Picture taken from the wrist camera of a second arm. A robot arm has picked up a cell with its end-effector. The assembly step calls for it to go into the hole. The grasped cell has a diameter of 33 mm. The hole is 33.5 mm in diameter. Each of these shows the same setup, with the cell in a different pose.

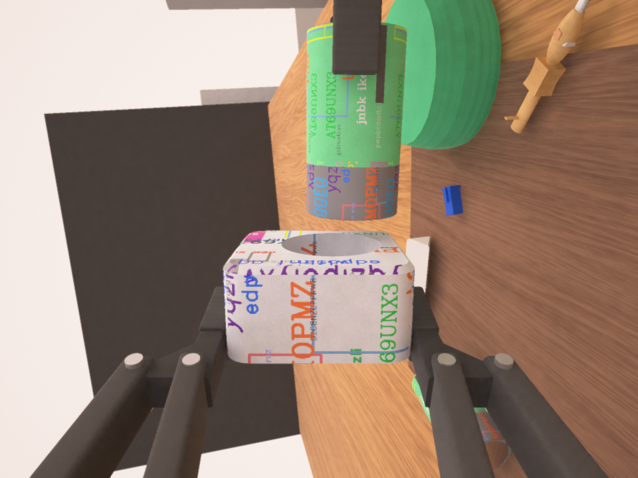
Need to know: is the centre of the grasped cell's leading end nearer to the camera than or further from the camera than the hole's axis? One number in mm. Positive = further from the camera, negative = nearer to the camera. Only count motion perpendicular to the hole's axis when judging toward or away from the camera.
16.2
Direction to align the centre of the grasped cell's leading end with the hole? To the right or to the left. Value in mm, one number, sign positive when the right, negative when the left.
-6.9
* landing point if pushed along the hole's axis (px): (351, 233)

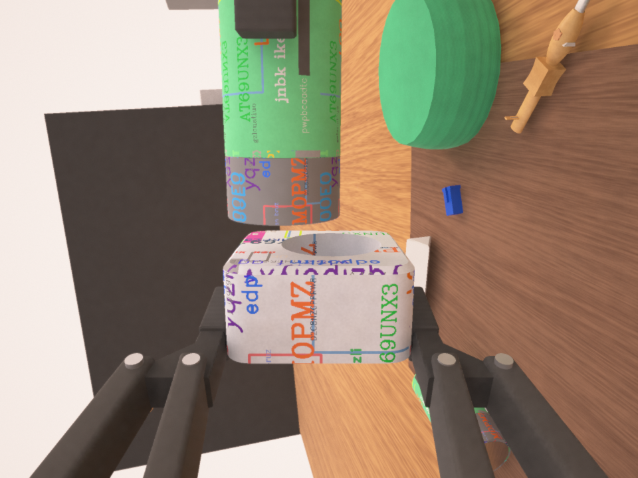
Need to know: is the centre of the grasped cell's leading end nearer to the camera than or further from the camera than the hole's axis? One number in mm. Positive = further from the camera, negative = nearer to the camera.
-14.2
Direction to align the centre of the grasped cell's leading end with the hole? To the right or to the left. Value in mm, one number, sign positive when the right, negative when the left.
14.7
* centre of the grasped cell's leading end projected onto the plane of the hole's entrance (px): (285, 254)

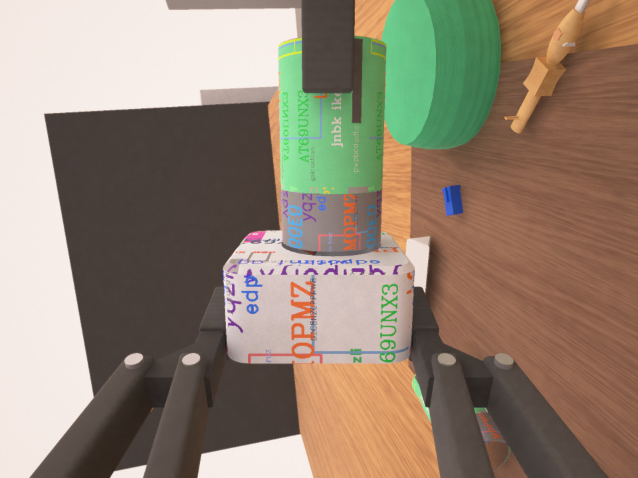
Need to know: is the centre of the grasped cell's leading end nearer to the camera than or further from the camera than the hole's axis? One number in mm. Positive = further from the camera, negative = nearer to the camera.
0.0
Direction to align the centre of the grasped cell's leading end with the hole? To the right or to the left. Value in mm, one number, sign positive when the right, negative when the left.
0.0
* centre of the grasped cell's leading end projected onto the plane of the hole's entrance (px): (331, 243)

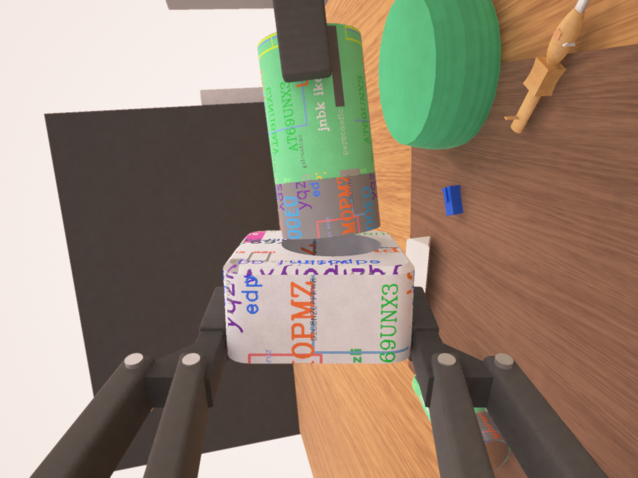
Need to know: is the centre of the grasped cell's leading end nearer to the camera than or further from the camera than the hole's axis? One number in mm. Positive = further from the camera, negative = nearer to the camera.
0.1
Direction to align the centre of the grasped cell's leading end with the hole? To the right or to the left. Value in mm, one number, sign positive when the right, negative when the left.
0.0
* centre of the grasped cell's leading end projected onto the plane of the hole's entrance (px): (331, 243)

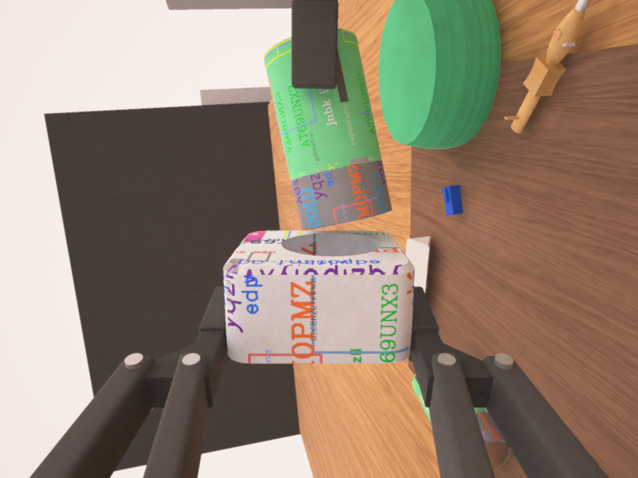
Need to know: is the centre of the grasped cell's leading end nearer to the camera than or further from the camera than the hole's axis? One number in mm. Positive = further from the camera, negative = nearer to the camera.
11.6
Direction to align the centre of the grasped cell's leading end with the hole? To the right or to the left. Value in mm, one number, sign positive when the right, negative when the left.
-5.3
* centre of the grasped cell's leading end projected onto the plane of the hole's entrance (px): (346, 236)

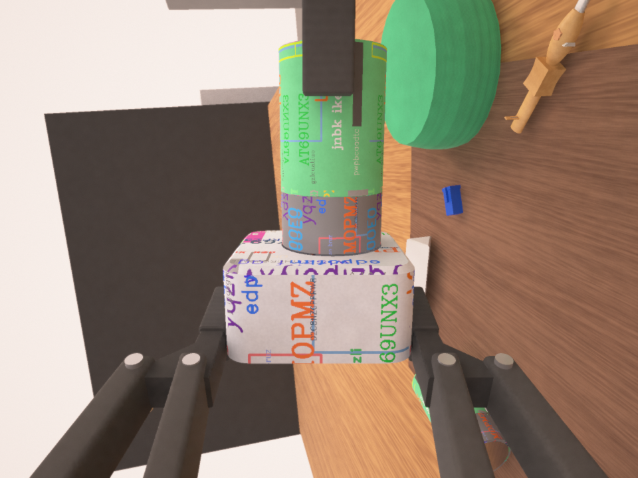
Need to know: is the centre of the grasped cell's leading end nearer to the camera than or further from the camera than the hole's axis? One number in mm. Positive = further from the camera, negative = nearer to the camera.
0.0
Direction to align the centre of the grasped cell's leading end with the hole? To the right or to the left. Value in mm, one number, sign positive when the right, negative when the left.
0.0
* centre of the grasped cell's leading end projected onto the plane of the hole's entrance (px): (331, 243)

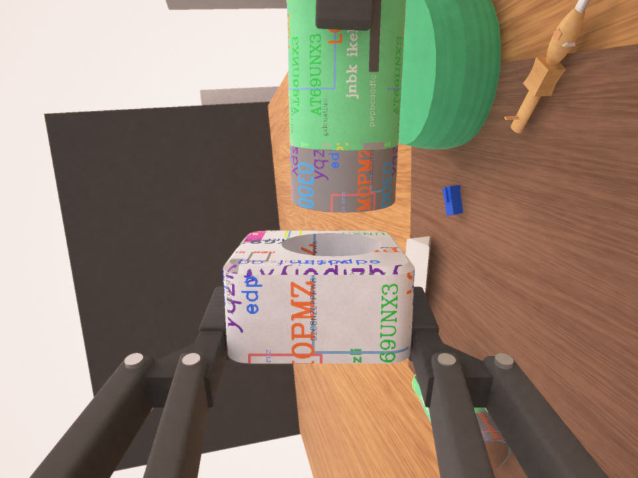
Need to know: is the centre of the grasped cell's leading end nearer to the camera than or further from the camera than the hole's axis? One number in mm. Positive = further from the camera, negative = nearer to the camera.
-4.2
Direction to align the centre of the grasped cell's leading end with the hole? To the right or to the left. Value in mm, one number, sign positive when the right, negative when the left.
-3.7
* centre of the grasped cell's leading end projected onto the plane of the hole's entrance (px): (342, 246)
